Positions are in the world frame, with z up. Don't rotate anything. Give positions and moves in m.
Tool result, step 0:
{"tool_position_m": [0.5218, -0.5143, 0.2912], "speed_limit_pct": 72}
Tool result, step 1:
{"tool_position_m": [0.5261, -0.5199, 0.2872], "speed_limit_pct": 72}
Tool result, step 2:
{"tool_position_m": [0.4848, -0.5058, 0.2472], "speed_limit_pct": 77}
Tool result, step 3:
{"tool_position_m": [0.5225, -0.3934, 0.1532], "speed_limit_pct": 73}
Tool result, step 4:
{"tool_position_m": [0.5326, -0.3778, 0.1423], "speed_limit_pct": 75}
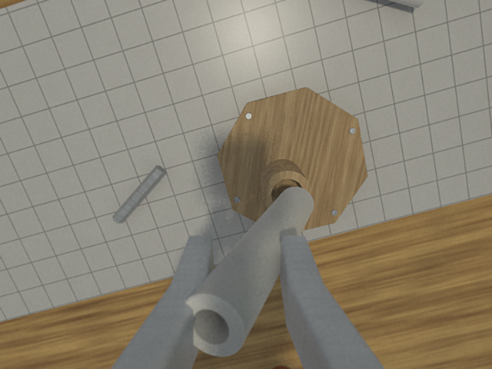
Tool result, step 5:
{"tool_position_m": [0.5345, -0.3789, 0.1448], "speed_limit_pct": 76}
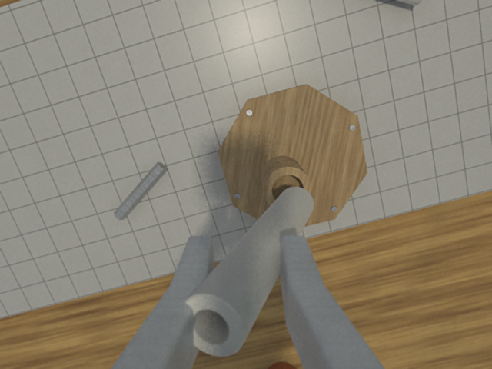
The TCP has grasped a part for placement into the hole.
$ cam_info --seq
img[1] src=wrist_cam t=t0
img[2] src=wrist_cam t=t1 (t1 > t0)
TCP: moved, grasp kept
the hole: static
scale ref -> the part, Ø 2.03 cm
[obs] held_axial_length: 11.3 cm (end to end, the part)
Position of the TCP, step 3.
[0.5225, -0.3934, 0.1532]
